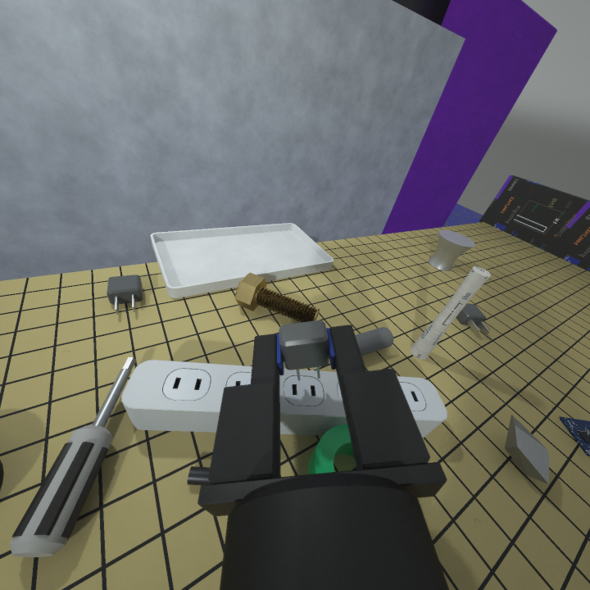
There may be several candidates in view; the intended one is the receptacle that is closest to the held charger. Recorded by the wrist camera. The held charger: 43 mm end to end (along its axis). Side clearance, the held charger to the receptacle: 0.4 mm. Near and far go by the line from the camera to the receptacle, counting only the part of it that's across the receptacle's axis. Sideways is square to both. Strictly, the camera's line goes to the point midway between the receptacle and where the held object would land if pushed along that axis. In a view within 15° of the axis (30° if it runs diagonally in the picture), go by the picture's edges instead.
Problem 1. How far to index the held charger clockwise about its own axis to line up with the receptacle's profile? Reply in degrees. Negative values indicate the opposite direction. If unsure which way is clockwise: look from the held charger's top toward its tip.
0.2
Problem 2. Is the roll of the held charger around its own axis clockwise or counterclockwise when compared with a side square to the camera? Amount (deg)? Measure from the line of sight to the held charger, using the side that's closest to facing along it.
clockwise, 1.3°
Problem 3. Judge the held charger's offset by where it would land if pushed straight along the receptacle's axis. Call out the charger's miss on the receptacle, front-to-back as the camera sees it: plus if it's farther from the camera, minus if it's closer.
+3.3 mm
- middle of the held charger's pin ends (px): (308, 375)
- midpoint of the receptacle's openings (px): (303, 390)
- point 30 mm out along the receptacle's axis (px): (314, 363)
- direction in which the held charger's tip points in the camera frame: [0.12, 0.76, 0.64]
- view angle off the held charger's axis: 33.9°
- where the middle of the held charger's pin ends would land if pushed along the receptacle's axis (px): (304, 385)
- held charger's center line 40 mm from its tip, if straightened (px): (324, 334)
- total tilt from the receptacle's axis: 17.0°
